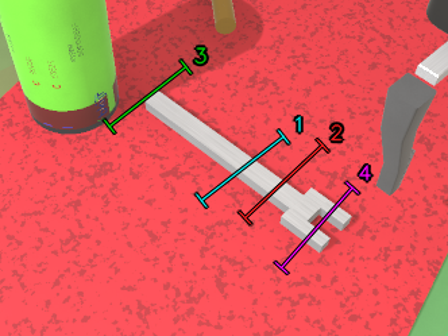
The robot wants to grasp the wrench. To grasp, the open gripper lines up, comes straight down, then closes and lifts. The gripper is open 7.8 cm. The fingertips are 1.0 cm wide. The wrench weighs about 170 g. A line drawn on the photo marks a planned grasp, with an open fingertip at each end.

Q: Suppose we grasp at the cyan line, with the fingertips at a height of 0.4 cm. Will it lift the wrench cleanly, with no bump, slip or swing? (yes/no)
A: yes
